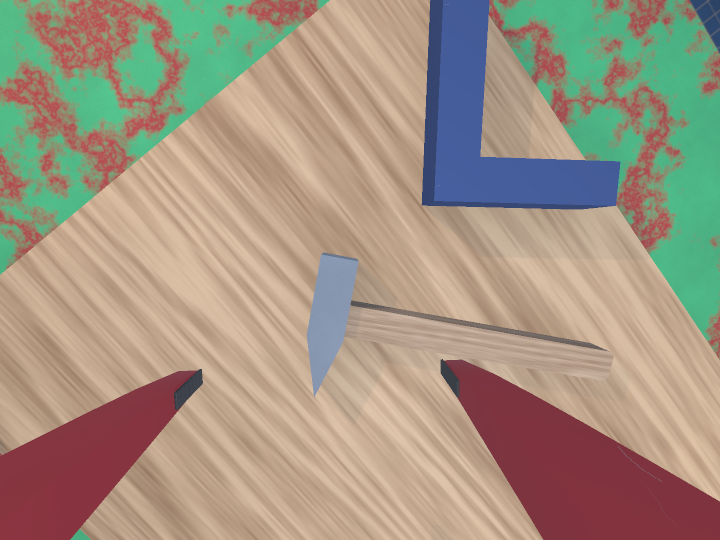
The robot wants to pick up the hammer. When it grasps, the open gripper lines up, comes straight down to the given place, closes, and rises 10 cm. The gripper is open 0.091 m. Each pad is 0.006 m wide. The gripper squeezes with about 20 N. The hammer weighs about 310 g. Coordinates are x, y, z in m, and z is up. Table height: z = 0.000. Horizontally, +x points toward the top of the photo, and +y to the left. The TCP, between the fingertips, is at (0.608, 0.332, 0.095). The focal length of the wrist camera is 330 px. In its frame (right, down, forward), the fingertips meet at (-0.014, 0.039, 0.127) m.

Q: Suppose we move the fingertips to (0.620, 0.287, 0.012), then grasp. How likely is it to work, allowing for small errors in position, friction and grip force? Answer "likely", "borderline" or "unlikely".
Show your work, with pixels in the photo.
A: Open fingertips: (330, 300) and (472, 295)
Their height above the table: 0.012 m
Way in: a finger hits the hammer at (328, 299).
Answer: unlikely

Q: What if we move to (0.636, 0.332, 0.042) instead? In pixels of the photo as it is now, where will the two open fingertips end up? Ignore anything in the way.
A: (243, 282) and (413, 277)

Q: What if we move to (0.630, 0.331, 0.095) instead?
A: (200, 318) and (443, 309)

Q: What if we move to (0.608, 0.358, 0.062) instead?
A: (176, 347) and (367, 339)

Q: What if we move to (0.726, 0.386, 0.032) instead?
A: (137, 108) and (311, 107)

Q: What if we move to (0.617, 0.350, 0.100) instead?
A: (142, 359) and (394, 349)

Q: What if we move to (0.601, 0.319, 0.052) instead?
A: (265, 352) and (441, 345)

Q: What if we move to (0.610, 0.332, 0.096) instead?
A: (202, 370) and (440, 360)
